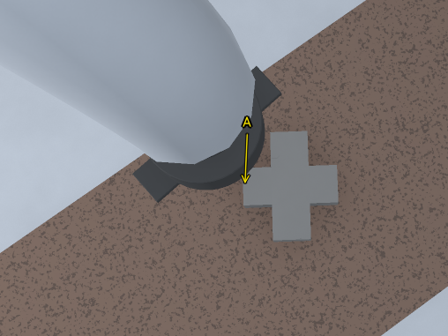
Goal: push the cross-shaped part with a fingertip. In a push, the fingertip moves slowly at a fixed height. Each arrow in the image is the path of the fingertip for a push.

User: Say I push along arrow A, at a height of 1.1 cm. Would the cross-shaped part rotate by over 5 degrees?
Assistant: Yes.

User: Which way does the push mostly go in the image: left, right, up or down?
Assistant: down

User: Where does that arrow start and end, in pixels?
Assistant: From [247, 134] to [245, 182]
